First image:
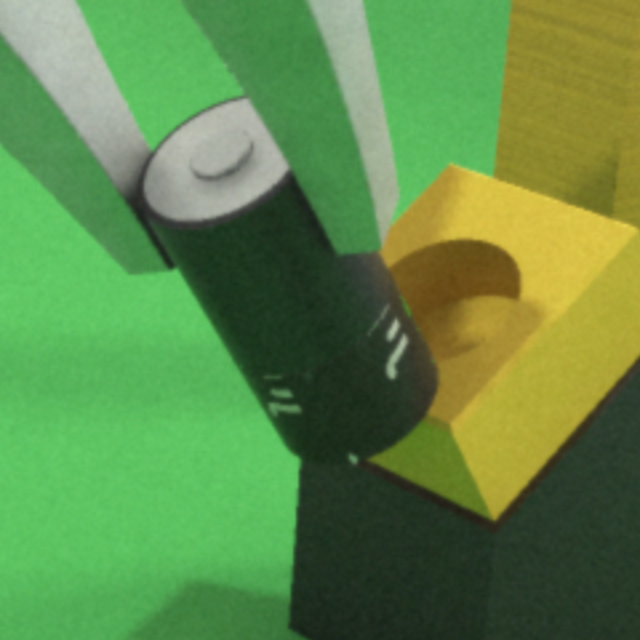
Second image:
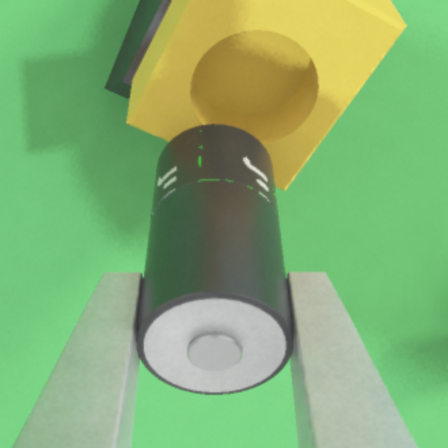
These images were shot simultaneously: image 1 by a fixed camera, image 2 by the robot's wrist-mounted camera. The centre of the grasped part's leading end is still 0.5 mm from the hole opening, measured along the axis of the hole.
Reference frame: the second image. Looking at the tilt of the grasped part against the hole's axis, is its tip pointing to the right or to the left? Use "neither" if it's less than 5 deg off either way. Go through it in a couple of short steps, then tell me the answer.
Tip at (214,173)
50 mm back along its center line: (214,348)
If it were straight, that would be at (222,348)
The difference has a component of 8.1 px to the left
At about 6.07 px/mm, that's 8.1 / 6.07 = 1.3 mm
Its tail end leans asin(1.3 / 50) = 1° that way, so its tip points to the right
Answer: neither
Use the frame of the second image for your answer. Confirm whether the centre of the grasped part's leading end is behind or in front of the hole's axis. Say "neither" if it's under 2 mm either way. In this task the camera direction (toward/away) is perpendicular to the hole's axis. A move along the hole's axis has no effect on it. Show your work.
The second image: tip at (214,173), hole at (254,91)
The first image: tip at (358,400), hole at (439,300)
Let g be the gap along the axis, d the offset away from the second image's camera, and s the offset to the right in the second image
s ≈ -10.1 mm
In the second image it looks 16.4 mm out along the axis: 0.48 g + 0.87 d + 0.07 s = 16.4
In the first image it looks -8.4 mm out along the axis: 0.75 g - 0.6 d - 0.28 s = -8.4
Solving: g = 0.5 mm, d = 19.4 mm
Answer: Behind
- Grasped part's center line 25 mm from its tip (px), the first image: (294,285)
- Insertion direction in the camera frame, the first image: [0.35, 0.63, 0.70]
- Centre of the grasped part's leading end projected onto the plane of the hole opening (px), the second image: (214,171)
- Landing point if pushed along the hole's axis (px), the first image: (359,402)
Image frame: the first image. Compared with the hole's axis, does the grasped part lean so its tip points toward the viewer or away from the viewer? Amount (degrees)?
1 deg toward
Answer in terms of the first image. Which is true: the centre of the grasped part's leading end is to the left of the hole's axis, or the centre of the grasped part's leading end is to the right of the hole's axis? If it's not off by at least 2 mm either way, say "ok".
Left
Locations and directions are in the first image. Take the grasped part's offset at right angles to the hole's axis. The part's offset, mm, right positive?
-17.6 mm
